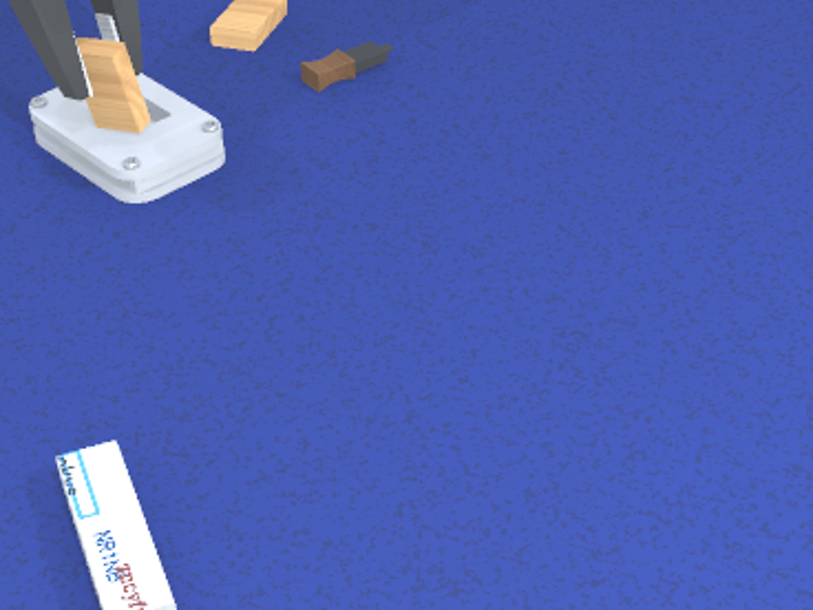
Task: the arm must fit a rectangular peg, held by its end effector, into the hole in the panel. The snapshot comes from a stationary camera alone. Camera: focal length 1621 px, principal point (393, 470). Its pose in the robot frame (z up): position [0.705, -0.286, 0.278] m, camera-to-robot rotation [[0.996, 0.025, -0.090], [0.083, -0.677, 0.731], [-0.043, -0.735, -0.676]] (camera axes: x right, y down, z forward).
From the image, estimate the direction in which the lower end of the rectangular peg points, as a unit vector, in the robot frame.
[0.12, 0.13, -0.98]

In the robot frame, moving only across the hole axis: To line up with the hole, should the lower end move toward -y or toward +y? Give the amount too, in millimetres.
+y, 11.4 mm

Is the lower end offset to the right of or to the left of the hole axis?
Left

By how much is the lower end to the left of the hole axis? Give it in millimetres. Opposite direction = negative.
8.8

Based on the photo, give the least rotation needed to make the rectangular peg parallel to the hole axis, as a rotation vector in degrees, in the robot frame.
[-7, 7, 0]

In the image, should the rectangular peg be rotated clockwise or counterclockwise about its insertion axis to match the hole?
clockwise

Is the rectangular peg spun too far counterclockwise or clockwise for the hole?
Counterclockwise

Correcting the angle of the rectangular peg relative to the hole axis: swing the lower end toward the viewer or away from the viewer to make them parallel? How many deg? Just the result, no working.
Toward, 5.3 degrees

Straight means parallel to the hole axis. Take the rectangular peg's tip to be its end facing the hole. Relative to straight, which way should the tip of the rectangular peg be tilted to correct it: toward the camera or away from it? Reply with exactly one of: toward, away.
toward

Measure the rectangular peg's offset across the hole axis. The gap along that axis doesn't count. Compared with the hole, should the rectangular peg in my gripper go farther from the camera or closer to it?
It should go farther from the camera.

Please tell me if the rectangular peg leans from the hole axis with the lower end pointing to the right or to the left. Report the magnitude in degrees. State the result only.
Right, 8.5 degrees

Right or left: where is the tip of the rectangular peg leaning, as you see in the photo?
right

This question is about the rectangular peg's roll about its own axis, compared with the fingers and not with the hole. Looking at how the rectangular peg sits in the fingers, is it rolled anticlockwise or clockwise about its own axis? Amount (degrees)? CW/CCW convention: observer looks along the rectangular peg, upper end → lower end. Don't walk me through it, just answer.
Anticlockwise, 25.0 degrees

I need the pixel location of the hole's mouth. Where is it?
(146, 109)

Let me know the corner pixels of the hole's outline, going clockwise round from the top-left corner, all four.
(121, 104), (141, 95), (172, 114), (152, 123)

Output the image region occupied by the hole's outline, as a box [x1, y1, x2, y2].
[121, 95, 172, 123]

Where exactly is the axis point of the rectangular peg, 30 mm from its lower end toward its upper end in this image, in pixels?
(96, 50)

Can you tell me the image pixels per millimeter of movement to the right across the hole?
2.9

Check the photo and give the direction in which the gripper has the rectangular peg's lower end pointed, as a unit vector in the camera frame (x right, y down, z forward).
[0.17, 0.64, 0.75]

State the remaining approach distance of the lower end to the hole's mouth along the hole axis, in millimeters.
1.4 mm

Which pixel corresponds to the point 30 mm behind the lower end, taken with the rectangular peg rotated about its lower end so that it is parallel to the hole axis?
(109, 43)

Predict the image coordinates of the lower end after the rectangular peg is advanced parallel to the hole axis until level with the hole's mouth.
(123, 126)
